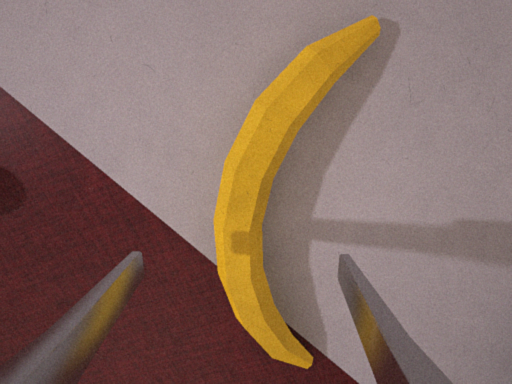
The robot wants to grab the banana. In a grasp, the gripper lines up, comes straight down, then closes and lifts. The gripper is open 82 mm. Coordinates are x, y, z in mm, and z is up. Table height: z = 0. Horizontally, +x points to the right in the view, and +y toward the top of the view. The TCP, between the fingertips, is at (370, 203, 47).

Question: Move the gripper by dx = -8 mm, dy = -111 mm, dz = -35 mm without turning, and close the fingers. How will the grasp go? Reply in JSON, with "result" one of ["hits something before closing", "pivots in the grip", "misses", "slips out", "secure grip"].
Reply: {"result": "misses"}
